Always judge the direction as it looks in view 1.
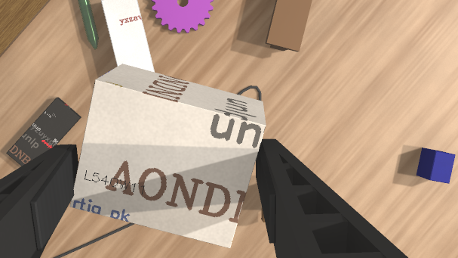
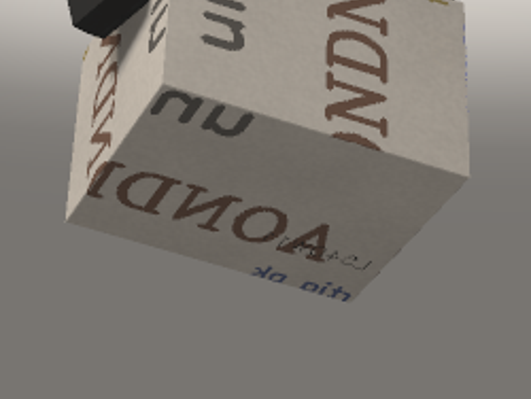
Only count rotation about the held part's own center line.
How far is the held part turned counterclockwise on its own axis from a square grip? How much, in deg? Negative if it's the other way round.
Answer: -16
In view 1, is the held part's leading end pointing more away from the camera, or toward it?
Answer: away
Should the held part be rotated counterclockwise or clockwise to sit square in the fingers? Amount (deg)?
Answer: counterclockwise, 16 degrees
